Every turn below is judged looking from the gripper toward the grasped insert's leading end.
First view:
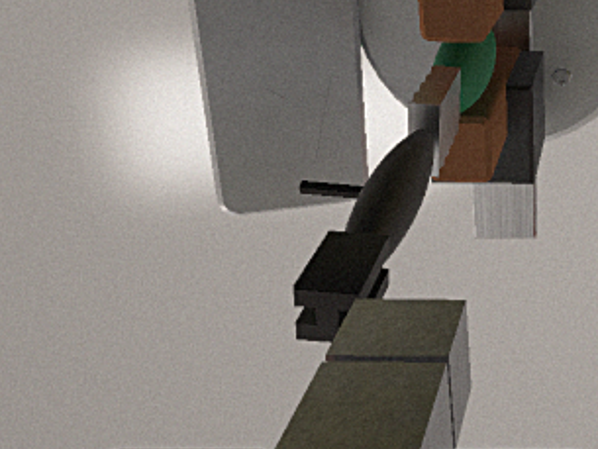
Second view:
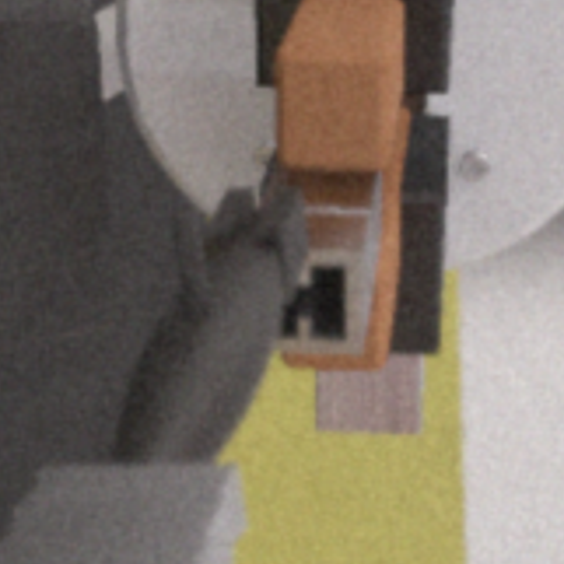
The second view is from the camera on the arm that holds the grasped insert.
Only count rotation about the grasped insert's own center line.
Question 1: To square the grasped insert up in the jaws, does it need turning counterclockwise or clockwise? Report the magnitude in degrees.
5.5 degrees clockwise

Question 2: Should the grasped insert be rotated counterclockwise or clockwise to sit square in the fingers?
Clockwise

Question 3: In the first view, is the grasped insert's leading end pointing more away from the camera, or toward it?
Toward
